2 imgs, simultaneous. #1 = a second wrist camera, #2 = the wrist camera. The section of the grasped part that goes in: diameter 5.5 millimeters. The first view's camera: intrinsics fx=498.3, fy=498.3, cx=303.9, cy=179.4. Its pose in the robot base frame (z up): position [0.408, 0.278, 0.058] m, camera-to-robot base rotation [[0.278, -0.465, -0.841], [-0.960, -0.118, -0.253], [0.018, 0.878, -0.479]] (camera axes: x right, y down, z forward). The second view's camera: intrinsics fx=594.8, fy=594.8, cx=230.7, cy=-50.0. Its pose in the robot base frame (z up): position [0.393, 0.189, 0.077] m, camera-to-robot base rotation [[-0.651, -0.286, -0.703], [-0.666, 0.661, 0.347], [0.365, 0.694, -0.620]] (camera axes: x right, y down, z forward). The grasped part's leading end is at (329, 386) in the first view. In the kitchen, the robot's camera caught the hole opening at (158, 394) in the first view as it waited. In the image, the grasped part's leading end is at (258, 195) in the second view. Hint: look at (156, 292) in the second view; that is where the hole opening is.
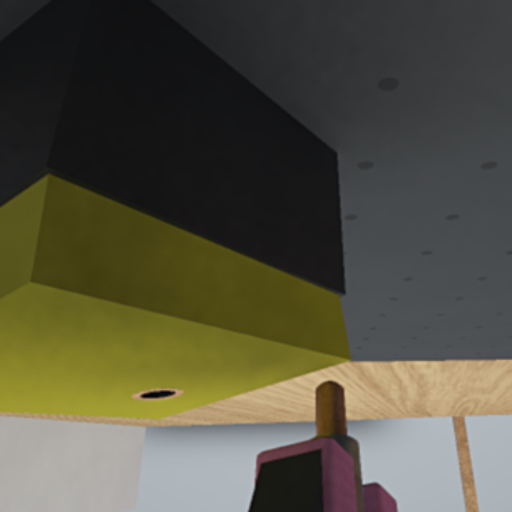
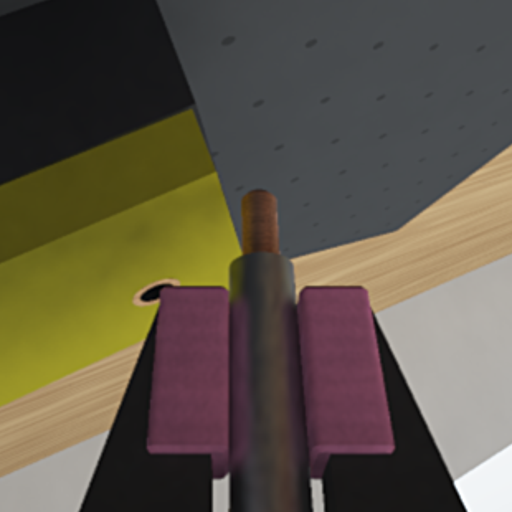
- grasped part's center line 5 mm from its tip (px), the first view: (330, 412)
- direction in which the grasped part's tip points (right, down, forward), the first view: [0.00, -0.61, 0.79]
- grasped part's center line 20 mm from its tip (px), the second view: (264, 338)
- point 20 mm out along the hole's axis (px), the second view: (189, 422)
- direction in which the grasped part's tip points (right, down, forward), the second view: [0.00, -0.61, 0.79]
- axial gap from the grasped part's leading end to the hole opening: 2.0 mm
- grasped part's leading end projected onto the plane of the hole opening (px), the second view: (253, 184)
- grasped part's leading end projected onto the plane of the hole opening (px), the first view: (327, 375)
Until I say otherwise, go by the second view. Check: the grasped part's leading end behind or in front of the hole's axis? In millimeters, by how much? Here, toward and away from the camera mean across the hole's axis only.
23.2 mm in front
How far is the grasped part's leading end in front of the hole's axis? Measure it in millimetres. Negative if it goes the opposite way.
23.2
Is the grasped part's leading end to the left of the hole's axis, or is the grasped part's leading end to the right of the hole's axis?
right
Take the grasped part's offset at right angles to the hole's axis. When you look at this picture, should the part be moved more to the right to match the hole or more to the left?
left
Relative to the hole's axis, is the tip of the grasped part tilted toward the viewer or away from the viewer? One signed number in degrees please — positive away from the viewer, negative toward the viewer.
4
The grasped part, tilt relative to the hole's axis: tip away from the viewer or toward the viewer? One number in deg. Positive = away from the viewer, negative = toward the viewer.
4
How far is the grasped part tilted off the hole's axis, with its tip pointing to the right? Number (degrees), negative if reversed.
20
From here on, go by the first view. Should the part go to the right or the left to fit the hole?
It should go to the left.
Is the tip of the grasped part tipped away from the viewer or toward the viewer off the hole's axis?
away
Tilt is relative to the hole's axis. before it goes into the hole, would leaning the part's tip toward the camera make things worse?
no
